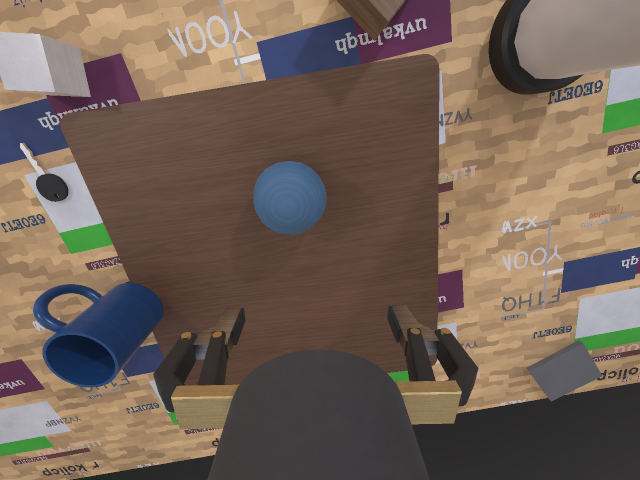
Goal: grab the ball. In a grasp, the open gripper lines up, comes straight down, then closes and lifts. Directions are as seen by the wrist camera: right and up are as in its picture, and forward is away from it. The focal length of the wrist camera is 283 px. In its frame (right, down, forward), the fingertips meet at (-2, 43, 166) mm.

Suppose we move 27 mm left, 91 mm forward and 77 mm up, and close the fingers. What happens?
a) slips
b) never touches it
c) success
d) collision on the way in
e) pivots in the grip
c
